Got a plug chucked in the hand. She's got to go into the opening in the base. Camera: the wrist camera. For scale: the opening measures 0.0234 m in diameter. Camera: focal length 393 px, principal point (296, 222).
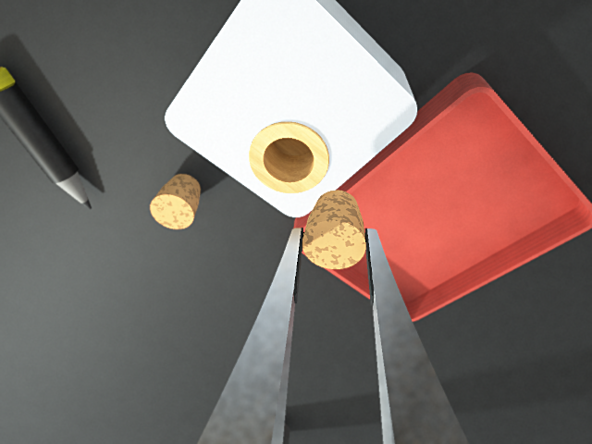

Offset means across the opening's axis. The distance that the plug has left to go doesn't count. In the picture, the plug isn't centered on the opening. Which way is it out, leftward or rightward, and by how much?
Rightward, 23.0 mm

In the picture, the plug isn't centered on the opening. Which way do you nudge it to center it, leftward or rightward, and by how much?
Leftward, 23.0 mm

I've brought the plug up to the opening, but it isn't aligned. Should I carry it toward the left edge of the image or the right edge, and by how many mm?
The left edge, 23.0 mm

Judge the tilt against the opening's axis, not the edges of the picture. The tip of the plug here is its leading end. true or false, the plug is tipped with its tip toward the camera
false

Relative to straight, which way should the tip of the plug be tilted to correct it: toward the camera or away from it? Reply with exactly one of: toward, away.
toward

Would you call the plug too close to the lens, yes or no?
No

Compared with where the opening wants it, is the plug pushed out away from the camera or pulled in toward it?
Pushed out

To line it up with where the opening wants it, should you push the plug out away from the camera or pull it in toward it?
Pull in

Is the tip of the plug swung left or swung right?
It's swung right.

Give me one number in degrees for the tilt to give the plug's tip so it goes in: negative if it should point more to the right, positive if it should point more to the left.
+3°
